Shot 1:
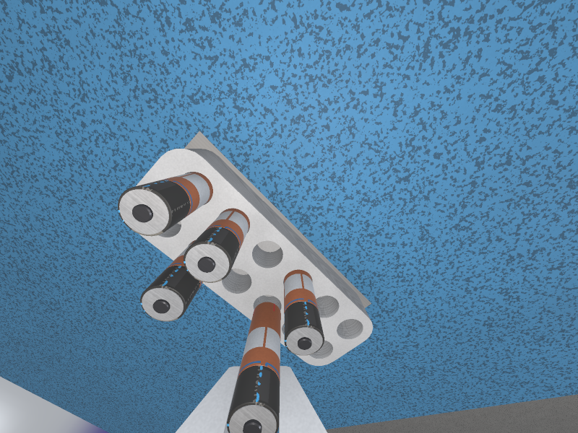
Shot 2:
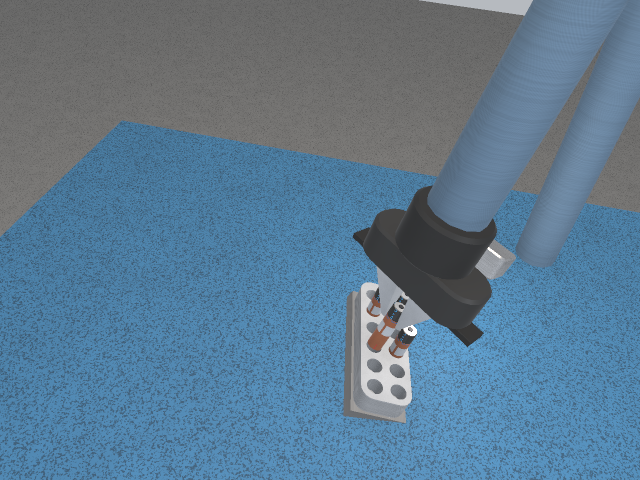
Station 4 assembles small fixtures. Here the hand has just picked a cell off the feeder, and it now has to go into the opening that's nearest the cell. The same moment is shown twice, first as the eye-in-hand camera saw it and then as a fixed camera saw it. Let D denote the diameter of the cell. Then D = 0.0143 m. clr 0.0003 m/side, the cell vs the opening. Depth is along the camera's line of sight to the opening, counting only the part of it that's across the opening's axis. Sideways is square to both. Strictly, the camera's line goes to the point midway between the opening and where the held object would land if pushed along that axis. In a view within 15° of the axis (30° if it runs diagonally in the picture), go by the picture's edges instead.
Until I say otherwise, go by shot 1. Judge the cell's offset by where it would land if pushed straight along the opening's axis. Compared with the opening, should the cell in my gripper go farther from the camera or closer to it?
It should go closer to the camera.

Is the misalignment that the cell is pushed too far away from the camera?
Yes

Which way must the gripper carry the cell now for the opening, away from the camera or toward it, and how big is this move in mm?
Toward the camera, 1.8 mm.

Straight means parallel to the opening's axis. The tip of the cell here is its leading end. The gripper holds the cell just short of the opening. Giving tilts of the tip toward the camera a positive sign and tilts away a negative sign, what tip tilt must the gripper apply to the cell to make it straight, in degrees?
+11°

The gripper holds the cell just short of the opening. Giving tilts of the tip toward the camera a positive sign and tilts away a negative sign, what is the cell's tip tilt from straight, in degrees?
-11°
